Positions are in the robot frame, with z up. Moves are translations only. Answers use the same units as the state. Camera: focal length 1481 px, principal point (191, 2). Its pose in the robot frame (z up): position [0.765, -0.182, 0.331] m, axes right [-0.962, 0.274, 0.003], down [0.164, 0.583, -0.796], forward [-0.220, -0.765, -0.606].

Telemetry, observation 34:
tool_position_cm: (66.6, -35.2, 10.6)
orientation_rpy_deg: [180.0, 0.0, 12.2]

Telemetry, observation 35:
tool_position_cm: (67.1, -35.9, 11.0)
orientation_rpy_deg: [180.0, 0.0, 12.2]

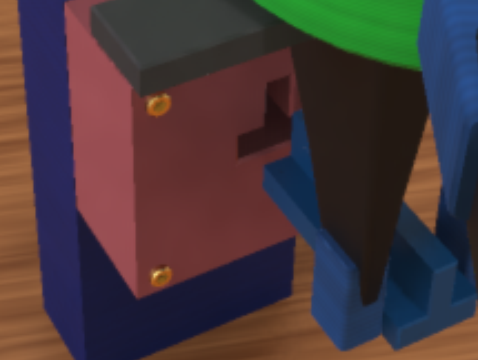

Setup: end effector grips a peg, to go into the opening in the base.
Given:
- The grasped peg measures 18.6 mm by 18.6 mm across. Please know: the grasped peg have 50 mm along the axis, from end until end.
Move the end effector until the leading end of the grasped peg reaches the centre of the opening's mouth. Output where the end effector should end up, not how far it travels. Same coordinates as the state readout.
(67.3, -36.8, 11.0)
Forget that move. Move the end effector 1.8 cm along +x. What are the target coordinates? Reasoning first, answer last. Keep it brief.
Now at (67.1, -35.9, 11.0)
Move by (1.8, 0.0, 0.0)
x: 67.1 + 1.8 = 68.9
y: -35.9 + 0.0 = -35.9
z: 11.0 + 0.0 = 11.0
Answer: (68.9, -35.9, 11.0)
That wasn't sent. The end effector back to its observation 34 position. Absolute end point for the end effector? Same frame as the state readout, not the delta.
(66.6, -35.2, 10.6)
